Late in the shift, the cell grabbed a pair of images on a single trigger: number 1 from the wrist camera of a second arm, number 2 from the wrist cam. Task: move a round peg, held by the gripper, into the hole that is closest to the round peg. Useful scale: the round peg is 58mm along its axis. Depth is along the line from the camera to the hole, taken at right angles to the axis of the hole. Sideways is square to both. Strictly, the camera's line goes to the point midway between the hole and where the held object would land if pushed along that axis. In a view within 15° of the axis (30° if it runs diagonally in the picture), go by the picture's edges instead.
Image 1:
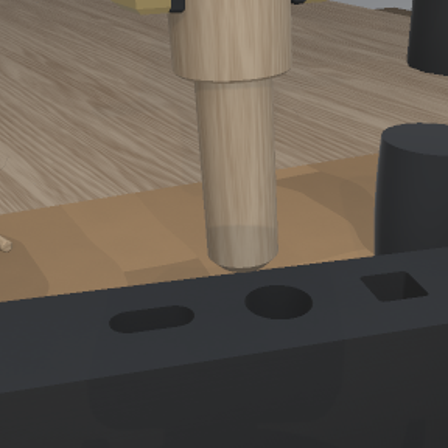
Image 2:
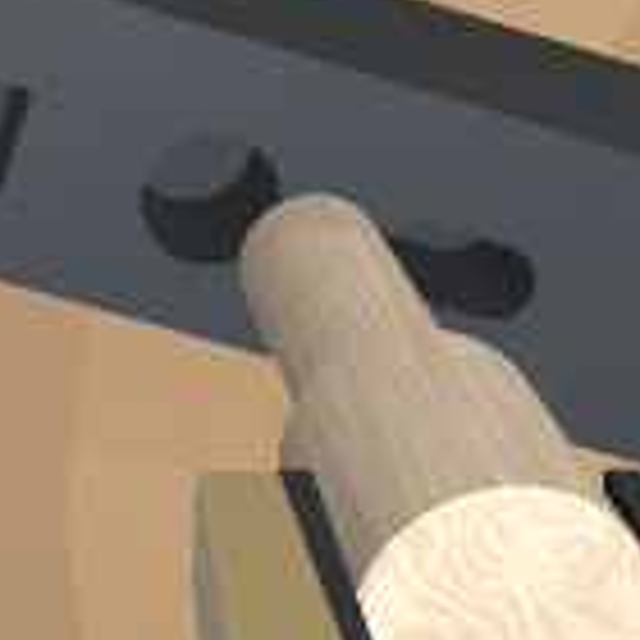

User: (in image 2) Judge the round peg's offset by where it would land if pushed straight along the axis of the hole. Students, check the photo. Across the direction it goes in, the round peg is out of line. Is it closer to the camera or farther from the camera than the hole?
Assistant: Farther
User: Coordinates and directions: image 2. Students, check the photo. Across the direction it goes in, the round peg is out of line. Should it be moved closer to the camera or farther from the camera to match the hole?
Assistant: Closer
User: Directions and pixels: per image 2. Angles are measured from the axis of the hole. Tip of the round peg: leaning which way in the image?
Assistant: Left
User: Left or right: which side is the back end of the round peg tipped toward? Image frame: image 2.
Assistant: Right
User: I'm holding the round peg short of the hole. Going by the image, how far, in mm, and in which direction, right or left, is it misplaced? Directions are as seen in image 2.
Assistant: 6.2 mm, right
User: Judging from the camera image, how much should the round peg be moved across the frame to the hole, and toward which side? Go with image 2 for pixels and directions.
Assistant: 6.2 mm toward the left
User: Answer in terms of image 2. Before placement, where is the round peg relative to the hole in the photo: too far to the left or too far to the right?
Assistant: It's too far to the right.
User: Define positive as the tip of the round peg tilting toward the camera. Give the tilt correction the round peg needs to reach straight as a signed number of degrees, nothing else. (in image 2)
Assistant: -3
